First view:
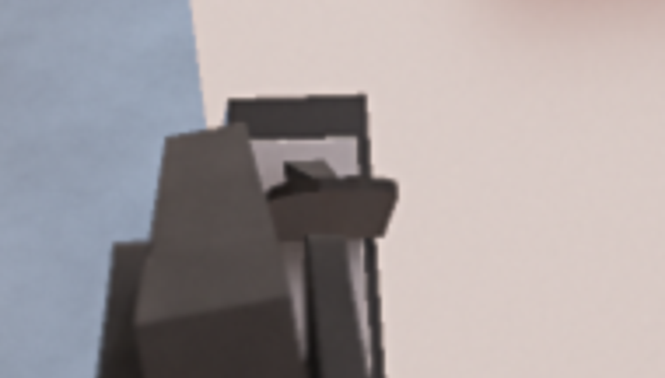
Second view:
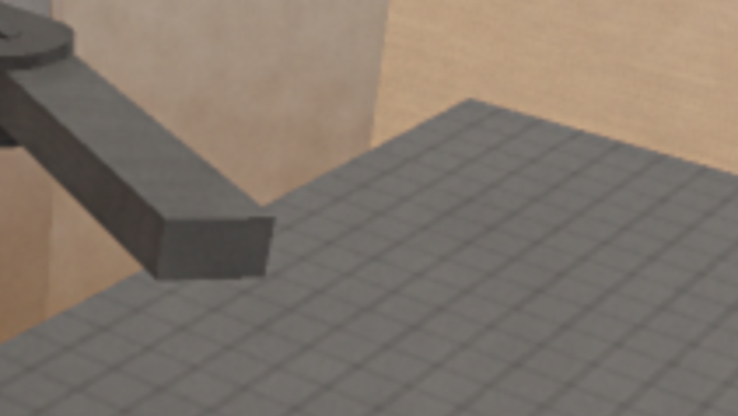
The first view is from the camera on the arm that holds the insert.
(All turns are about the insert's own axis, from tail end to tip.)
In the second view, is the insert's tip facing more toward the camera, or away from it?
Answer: toward
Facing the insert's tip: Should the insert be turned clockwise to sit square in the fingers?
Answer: no
